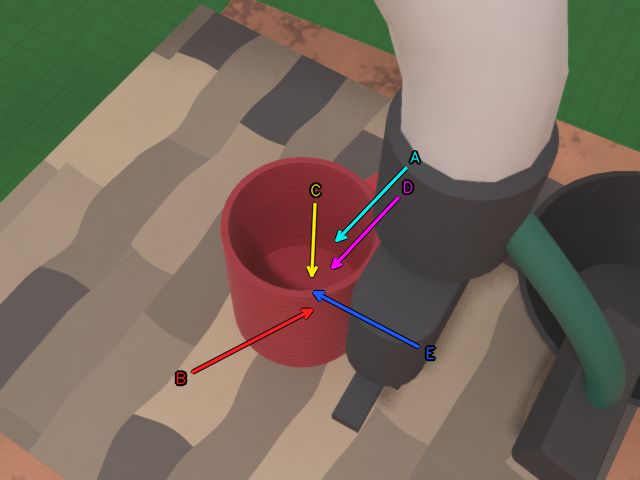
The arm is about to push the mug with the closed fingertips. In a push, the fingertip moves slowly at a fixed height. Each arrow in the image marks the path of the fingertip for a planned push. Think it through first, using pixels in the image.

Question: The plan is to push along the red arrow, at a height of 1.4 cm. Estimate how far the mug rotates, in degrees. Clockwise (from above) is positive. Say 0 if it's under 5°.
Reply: Center of mass: (311, 265)
Path: (192, 371) to (311, 310)
Looking along the push, its line passes 1.3 cm right of the center of mass.
Pushing on the right turns it counterclockwise.
Answer: -25
